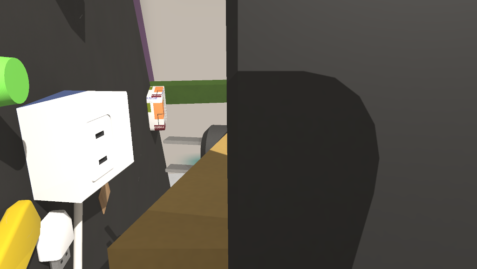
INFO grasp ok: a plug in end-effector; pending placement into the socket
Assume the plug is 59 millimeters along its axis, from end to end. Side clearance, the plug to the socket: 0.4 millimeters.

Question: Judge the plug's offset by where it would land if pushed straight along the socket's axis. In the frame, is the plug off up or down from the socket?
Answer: down
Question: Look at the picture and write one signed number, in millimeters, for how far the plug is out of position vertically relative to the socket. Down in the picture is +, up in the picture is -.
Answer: +2 mm
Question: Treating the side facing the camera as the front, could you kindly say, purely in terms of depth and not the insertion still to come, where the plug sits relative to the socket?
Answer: In front of it
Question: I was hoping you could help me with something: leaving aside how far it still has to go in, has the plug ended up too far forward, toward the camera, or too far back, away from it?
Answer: forward
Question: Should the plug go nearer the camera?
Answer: No
